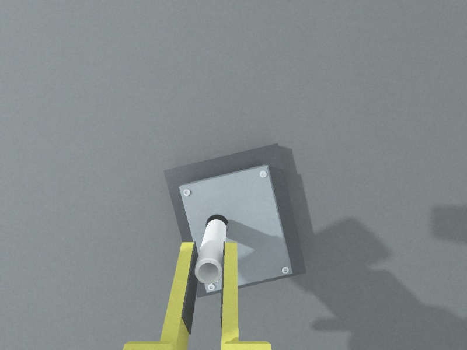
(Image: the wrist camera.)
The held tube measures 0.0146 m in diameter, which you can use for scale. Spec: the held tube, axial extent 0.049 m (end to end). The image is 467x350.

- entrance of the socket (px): [217, 225]
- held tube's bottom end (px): [216, 228]
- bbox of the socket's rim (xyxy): [206, 214, 228, 236]
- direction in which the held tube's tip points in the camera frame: [0.00, -0.18, 0.98]
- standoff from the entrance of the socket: 9 mm
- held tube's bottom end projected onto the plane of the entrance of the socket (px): [217, 224]
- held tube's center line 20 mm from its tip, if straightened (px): [213, 239]

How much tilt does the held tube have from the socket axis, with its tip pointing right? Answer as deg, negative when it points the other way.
-1

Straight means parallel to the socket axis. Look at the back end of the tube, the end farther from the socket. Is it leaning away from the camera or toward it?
Away

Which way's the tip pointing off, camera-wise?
Toward the camera.
